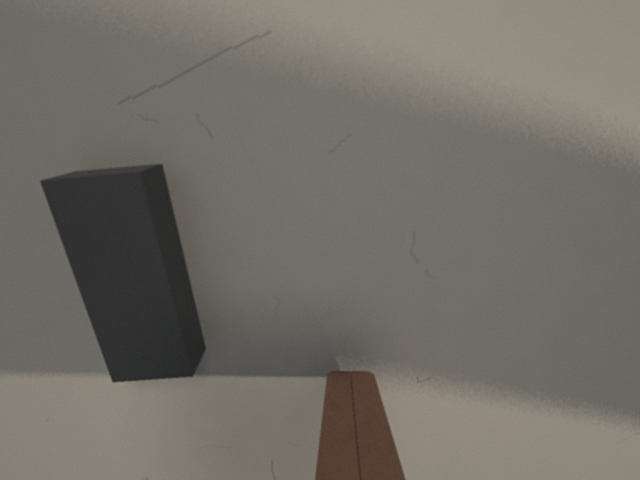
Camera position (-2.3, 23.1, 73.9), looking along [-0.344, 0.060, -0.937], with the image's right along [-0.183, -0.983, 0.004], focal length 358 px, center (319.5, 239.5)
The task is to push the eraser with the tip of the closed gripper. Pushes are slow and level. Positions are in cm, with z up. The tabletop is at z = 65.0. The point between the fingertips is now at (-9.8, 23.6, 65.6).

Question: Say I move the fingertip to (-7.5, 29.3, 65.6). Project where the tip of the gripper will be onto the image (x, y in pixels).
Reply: (132, 343)

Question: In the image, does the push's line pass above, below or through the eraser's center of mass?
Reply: Below it

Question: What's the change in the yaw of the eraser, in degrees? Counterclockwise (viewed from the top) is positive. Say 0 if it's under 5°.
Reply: -37
